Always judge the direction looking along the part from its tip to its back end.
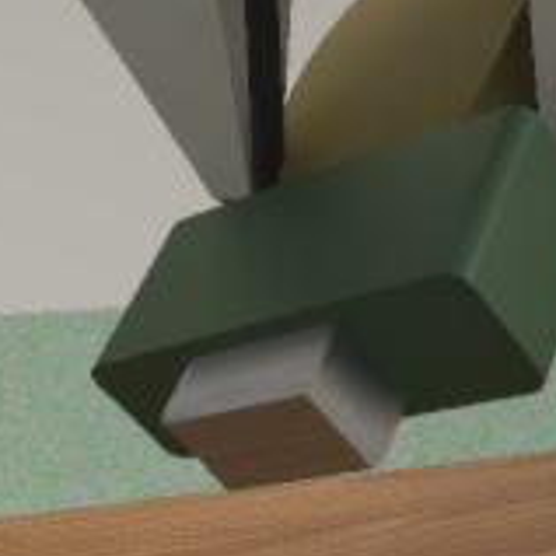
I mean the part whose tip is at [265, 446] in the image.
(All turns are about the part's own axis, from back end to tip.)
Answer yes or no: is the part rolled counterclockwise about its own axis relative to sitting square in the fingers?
Yes

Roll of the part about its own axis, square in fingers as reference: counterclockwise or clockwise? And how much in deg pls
27 deg counterclockwise
